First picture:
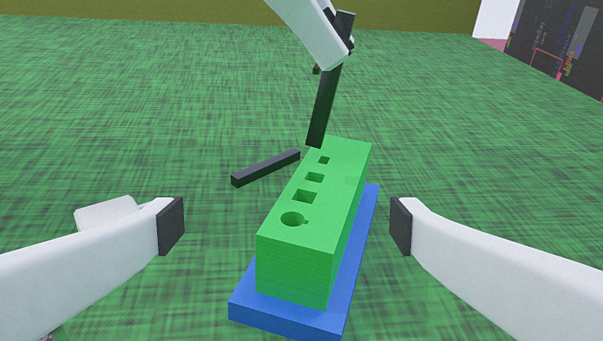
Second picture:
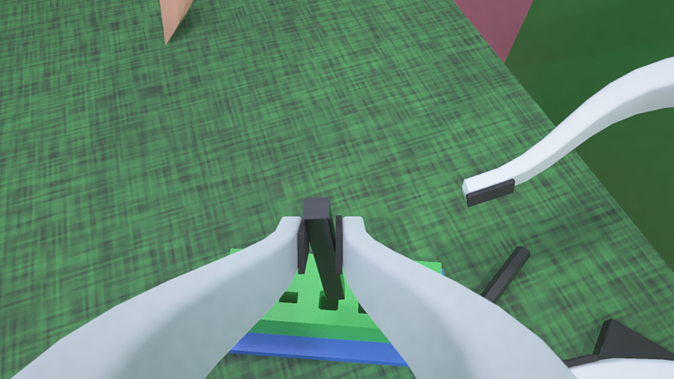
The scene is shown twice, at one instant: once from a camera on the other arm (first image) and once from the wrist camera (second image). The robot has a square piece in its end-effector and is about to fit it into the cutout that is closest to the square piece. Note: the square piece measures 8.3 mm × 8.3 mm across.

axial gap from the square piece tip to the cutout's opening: 21.6 mm
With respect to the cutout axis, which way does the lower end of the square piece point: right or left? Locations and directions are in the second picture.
right
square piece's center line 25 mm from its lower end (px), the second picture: [329, 265]
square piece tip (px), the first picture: [313, 144]
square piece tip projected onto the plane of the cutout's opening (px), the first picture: [310, 179]
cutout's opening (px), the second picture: [328, 300]
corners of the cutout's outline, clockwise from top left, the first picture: [309, 170], [325, 174], [321, 182], [304, 179]
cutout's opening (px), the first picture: [315, 176]
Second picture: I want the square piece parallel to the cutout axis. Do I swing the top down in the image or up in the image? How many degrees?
7 degrees down
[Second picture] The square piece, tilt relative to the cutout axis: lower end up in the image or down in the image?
down
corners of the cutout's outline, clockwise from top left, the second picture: [320, 289], [339, 291], [337, 310], [318, 309]
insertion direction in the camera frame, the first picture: [-0.07, 0.85, 0.52]
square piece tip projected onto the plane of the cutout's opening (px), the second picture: [335, 303]
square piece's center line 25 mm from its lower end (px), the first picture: [325, 98]
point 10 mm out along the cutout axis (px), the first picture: [316, 161]
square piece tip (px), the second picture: [335, 291]
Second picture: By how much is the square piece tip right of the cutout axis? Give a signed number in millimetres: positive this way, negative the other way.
3.4
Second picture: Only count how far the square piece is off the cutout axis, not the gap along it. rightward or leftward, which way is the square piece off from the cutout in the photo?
rightward
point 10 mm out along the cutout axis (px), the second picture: [328, 294]
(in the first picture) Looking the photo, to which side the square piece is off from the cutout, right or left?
Left
